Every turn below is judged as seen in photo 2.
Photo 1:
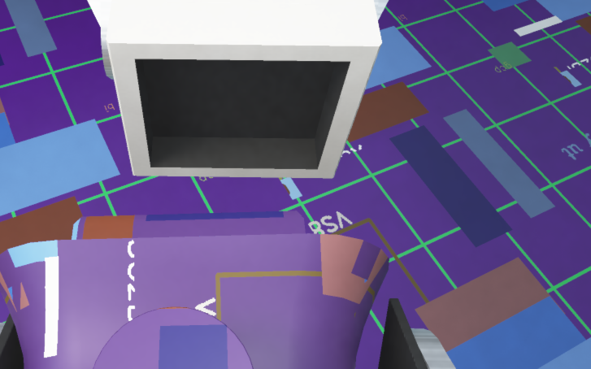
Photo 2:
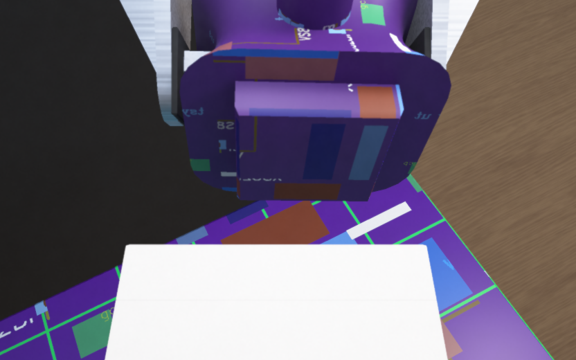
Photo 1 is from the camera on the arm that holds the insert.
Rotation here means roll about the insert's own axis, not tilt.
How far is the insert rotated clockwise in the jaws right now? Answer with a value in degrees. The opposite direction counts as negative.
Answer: 3
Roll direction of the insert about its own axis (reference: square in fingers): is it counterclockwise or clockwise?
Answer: clockwise
